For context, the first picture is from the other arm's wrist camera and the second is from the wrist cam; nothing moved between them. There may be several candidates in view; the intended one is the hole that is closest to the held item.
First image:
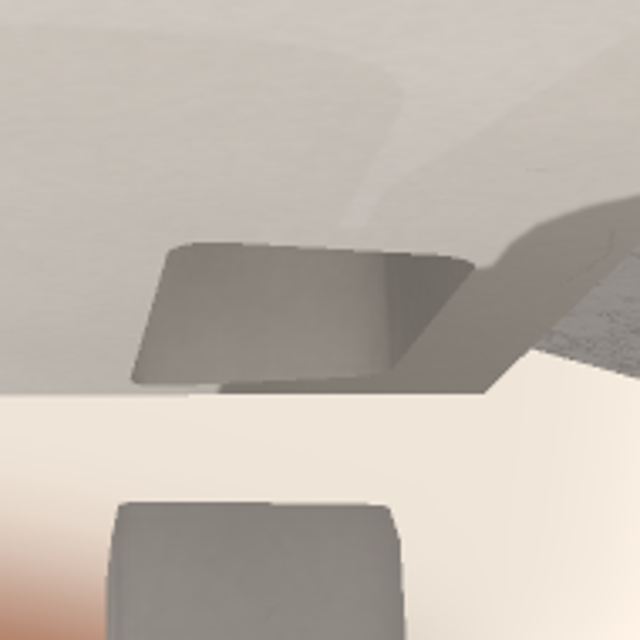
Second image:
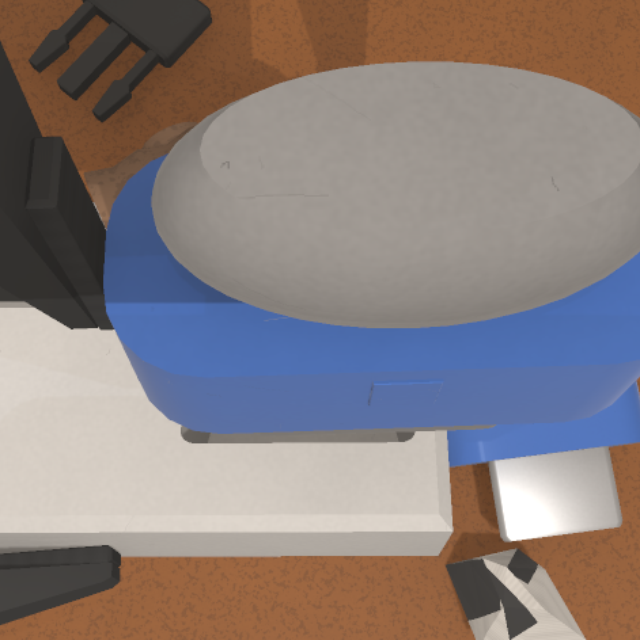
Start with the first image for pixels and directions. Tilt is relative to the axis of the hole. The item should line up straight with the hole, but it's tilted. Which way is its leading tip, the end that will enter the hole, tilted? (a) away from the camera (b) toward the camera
b

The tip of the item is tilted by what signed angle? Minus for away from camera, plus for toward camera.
+2.2°

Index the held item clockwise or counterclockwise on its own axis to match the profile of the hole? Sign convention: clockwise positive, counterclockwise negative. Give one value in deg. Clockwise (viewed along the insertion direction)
+2.3

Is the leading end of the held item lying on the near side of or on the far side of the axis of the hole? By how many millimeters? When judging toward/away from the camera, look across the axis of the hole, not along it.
far side, 9.4 mm
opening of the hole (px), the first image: [288, 323]
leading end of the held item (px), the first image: [239, 530]
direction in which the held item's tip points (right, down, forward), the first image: [-0.01, -0.92, 0.39]
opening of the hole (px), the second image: [297, 393]
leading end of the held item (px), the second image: [370, 384]
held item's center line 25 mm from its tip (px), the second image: [388, 303]
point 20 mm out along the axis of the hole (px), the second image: [290, 338]
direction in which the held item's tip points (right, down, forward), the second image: [0.00, 0.41, 0.91]
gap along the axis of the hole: 8.5 mm
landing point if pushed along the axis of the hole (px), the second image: [368, 405]
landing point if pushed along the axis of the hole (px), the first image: [233, 363]

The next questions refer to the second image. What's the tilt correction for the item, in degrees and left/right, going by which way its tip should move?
2.3° right
